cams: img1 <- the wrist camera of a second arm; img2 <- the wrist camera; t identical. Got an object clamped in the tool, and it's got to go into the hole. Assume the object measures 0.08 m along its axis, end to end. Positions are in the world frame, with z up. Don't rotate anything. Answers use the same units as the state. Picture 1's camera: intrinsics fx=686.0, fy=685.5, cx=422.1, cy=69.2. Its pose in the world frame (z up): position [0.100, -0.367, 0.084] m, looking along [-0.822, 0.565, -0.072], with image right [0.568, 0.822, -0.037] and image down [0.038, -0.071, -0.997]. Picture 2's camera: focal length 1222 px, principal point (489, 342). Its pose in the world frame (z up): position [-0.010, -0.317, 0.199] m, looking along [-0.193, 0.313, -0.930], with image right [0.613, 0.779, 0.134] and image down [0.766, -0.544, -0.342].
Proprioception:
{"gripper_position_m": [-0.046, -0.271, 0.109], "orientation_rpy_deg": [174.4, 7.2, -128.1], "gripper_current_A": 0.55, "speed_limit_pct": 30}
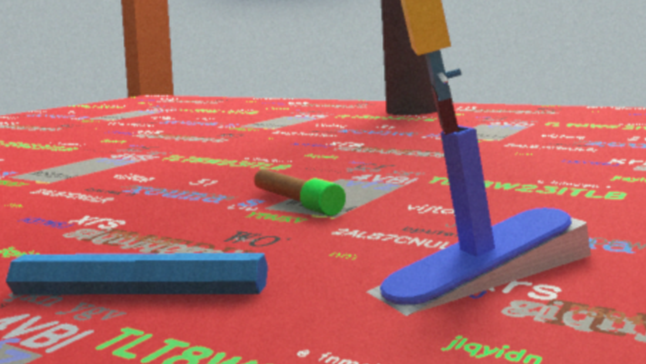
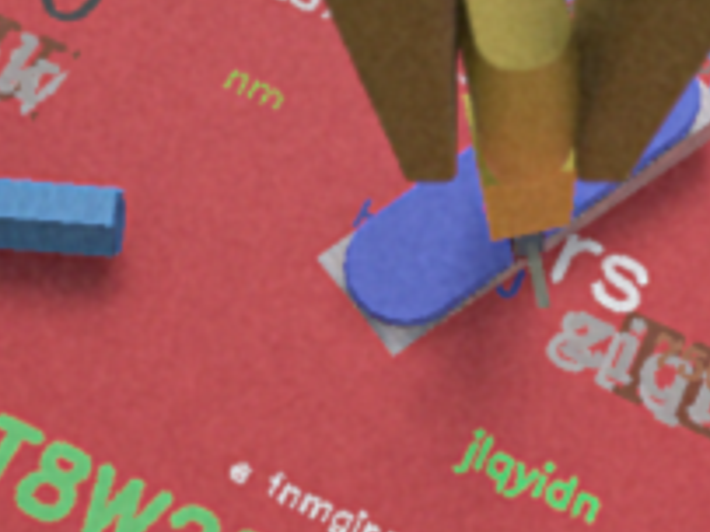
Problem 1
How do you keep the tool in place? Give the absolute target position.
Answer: [-0.046, -0.271, 0.109]
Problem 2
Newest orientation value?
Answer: [174.4, 7.2, -128.1]
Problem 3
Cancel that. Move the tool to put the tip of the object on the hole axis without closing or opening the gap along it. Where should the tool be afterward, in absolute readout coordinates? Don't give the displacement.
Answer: [-0.067, -0.253, 0.112]
